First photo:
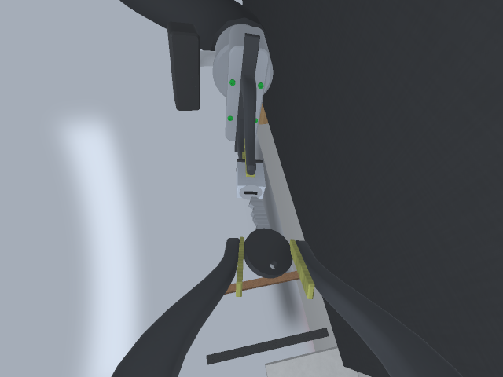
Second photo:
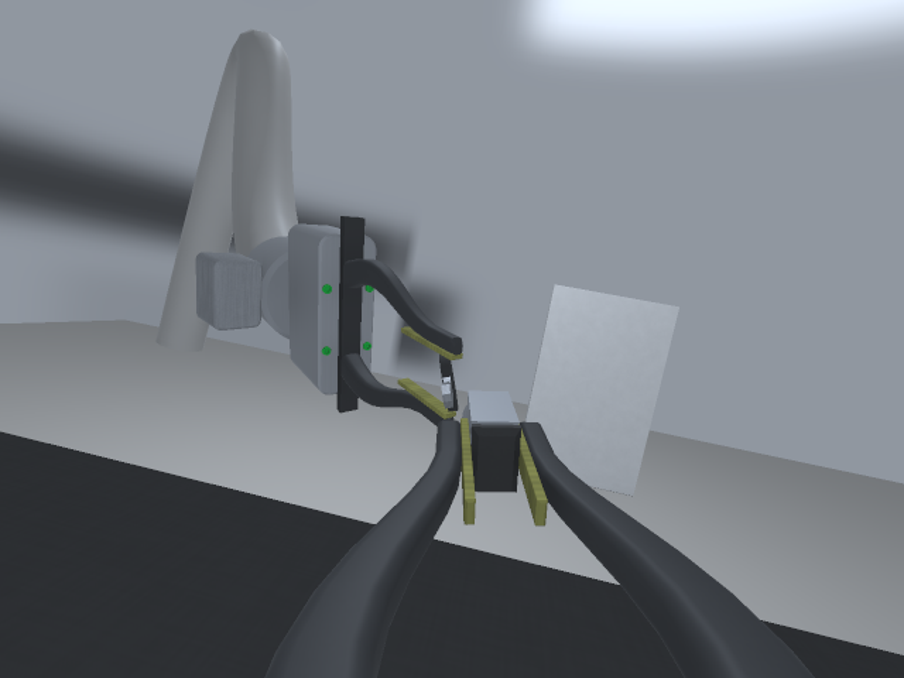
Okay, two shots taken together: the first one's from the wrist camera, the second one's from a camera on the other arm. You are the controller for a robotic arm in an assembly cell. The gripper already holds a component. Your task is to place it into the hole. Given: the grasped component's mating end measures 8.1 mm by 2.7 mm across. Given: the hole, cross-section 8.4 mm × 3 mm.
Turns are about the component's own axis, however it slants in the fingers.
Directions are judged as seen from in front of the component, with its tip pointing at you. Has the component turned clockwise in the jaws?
No
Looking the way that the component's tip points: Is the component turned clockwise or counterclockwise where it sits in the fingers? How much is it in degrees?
Clockwise, 15.7 deg
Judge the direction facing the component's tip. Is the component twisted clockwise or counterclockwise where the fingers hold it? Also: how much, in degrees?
Counterclockwise, 15.7 deg
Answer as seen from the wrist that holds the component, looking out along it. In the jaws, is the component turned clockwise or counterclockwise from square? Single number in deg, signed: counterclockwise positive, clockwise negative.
-15.7
